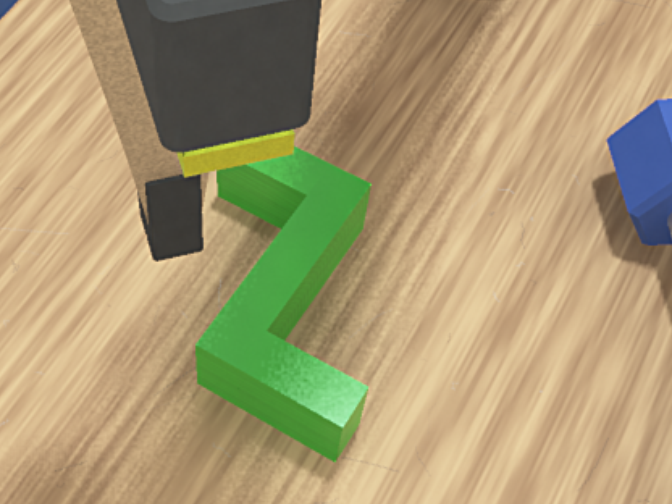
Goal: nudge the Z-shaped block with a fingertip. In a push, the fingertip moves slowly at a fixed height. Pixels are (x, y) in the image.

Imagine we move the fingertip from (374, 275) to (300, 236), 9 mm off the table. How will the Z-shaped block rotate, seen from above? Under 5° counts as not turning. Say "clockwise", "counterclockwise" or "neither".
counterclockwise
